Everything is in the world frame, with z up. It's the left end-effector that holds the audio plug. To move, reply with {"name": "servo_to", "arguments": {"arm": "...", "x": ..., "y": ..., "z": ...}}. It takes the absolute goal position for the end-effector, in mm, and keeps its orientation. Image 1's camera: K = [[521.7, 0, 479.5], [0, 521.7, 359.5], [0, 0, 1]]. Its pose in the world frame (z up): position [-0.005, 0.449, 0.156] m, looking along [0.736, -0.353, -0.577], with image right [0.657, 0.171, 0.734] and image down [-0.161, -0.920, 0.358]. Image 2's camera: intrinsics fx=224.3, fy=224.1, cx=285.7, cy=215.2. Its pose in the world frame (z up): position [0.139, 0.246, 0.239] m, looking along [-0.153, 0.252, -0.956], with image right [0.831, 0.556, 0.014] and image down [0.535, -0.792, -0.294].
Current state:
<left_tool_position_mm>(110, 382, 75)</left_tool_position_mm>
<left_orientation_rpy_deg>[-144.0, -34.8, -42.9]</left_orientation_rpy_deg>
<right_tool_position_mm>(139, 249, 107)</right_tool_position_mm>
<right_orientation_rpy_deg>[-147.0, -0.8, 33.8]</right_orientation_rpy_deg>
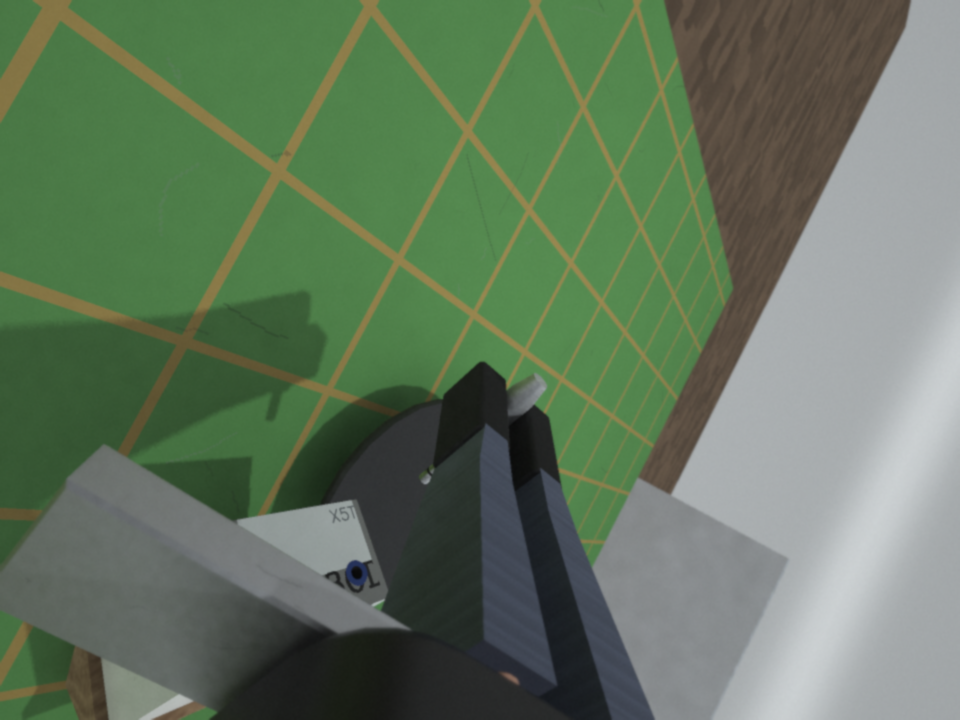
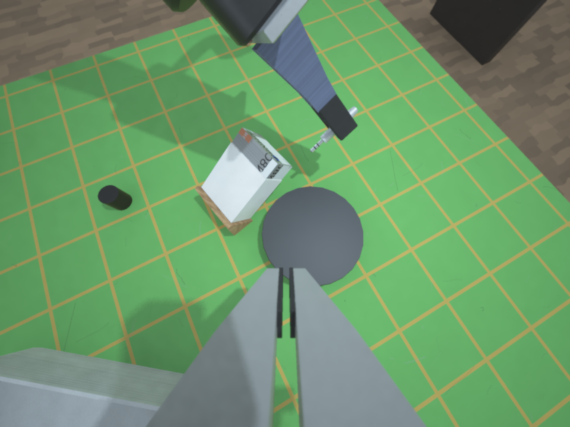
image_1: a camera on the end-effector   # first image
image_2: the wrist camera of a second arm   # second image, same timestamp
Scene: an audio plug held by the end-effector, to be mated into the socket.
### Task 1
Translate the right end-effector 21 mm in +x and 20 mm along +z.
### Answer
{"name": "servo_to", "arguments": {"arm": "right", "x": 160, "y": 249, "z": 127}}
